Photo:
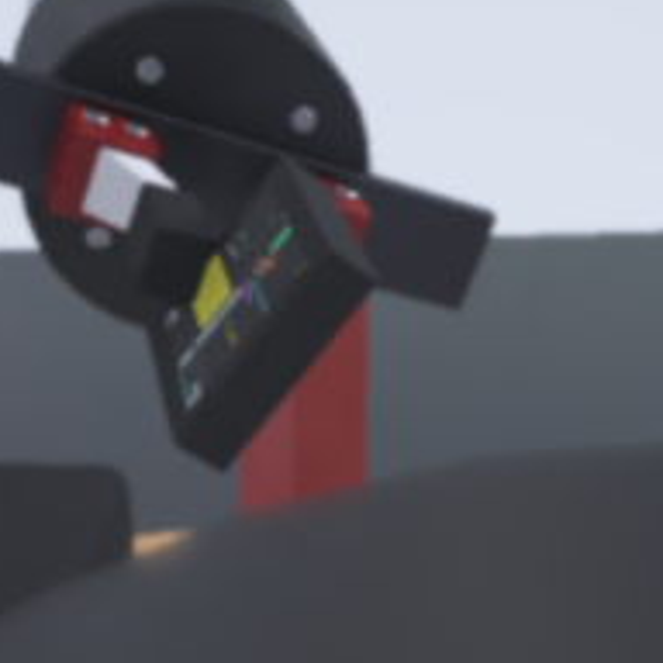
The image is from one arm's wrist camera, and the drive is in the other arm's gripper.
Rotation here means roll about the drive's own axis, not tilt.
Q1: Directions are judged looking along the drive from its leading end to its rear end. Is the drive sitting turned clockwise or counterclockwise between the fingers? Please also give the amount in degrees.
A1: Clockwise, 19°
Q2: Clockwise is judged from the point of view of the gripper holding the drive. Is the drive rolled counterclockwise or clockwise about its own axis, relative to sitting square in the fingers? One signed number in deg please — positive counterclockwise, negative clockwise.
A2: 19
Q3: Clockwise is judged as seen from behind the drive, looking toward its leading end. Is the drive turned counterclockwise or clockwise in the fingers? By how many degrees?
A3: Counterclockwise, 19°
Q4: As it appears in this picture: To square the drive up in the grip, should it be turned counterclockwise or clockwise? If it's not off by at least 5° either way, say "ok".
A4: Counterclockwise
